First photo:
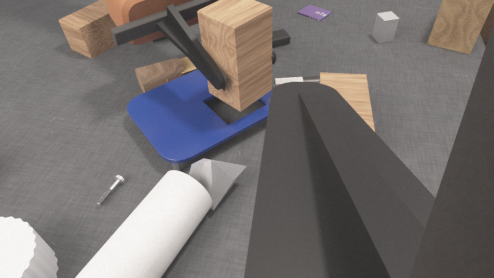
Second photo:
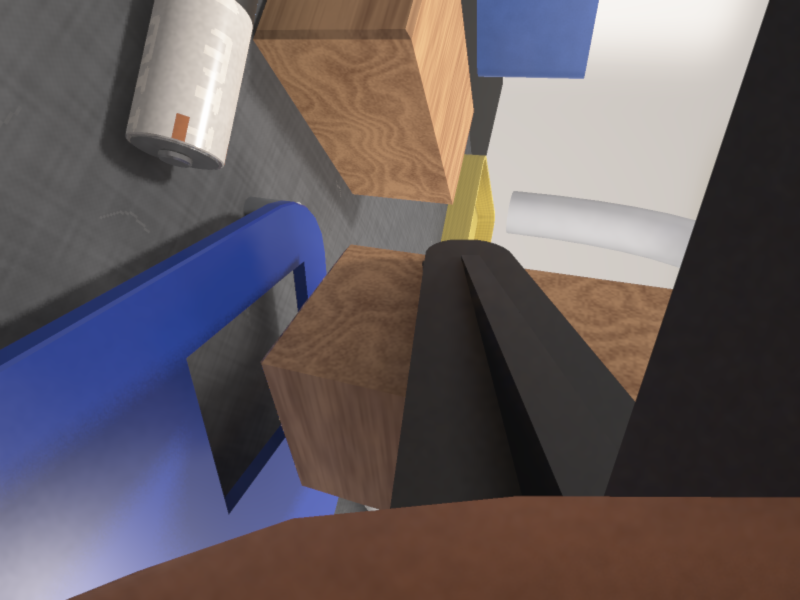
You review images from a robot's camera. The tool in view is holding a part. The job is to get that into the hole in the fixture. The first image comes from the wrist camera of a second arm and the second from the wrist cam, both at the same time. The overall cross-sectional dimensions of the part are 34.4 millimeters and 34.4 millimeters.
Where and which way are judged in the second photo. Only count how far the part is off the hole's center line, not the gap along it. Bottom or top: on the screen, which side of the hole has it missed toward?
top
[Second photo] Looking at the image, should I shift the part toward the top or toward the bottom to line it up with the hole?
Shift it toward the bottom of the image.
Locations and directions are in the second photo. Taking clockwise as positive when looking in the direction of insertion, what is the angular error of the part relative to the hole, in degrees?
-10°
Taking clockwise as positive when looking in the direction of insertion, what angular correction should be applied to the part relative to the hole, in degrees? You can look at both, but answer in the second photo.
10°
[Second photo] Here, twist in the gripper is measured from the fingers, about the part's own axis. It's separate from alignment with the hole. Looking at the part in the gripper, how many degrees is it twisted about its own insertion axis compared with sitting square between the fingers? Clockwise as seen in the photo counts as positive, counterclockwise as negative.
-10°
